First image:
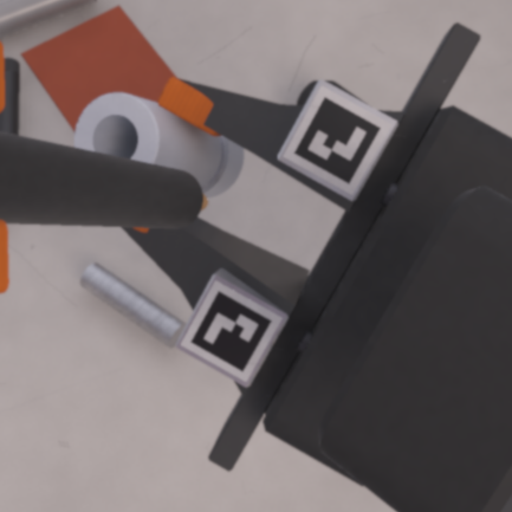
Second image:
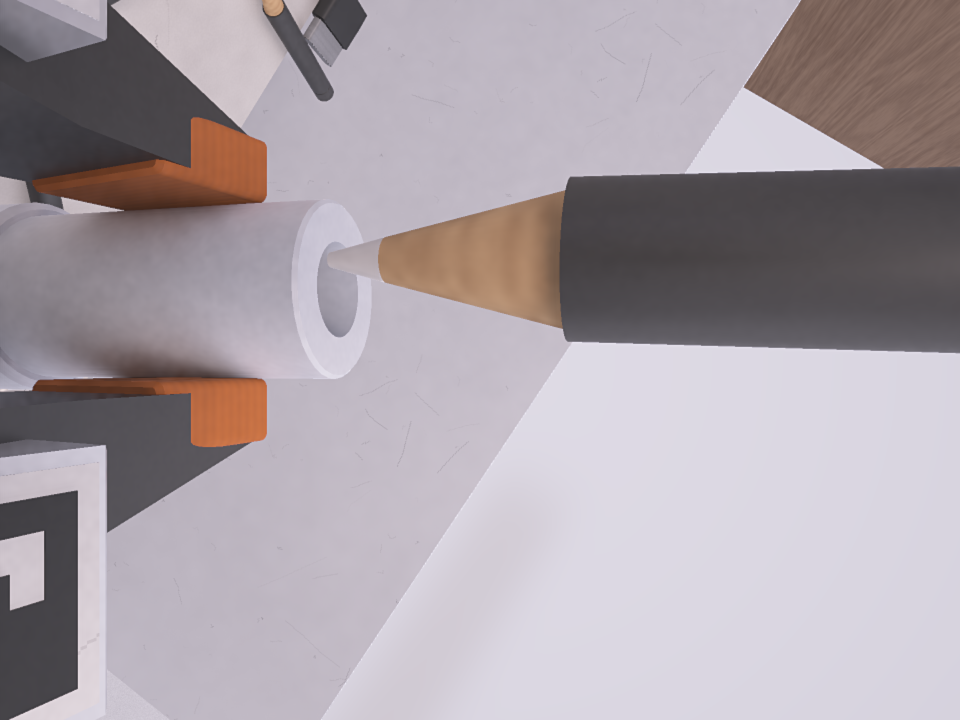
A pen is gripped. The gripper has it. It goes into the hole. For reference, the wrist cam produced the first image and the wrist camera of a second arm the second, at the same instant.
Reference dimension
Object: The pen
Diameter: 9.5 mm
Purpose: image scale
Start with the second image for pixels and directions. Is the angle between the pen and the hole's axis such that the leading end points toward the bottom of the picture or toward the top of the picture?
Up
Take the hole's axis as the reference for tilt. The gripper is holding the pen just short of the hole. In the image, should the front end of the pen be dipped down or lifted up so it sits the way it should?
down
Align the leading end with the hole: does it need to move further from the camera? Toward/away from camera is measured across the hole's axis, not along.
Yes
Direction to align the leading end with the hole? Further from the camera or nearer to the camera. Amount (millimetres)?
Further, 27 mm
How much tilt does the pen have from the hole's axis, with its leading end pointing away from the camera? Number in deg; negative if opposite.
0
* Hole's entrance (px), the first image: x=115, y=139
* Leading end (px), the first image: x=207, y=202
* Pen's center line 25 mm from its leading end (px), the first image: x=150, y=196
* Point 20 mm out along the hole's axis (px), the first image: x=62, y=130
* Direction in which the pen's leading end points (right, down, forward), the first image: [0.26, -0.01, 0.96]
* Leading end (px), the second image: x=330, y=259
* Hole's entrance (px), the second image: x=338, y=289
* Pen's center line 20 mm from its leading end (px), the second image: x=653, y=260
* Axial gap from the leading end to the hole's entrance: 12 mm
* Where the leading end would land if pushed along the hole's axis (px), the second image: x=165, y=265
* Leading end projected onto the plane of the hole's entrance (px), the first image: x=230, y=203
